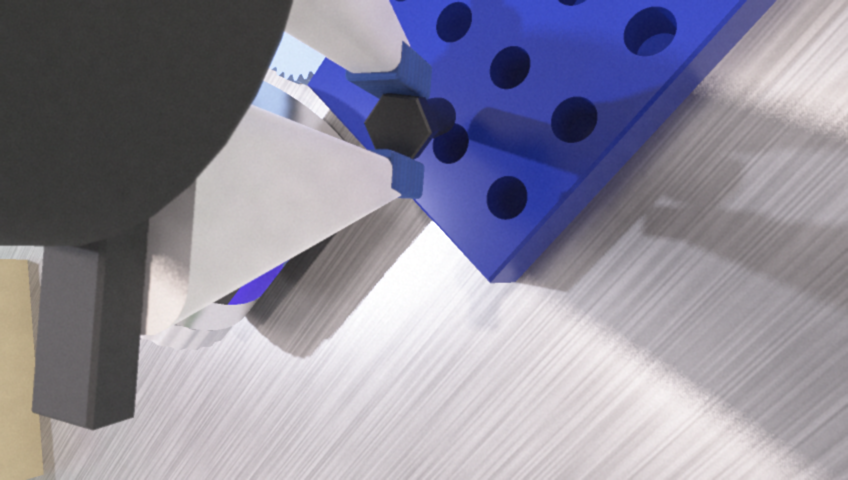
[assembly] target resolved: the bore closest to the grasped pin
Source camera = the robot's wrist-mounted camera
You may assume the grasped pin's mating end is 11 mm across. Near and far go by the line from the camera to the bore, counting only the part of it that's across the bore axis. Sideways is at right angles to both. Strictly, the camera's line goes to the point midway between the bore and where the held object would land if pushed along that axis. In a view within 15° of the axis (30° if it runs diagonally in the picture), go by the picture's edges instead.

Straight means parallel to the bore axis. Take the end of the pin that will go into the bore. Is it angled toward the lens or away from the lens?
Away from the lens
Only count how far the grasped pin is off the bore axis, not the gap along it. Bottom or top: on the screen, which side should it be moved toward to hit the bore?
bottom
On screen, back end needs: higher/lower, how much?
Higher, 10°
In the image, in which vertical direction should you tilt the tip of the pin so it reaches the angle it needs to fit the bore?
Down
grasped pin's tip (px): (438, 116)
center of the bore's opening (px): (450, 143)
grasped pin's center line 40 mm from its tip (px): (398, 127)
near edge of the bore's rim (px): (466, 151)
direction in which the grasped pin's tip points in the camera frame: [0.26, -0.28, 0.93]
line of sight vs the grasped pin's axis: 14°
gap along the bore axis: 10.5 mm
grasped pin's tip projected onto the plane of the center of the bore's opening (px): (454, 124)
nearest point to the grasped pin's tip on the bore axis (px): (433, 136)
